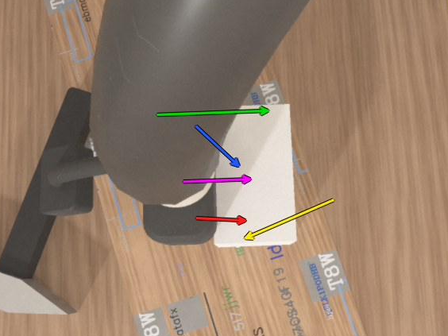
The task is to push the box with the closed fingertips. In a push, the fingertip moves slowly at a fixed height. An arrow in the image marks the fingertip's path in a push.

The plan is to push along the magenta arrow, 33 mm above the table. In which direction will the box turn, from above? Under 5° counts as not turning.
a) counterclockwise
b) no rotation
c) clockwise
b
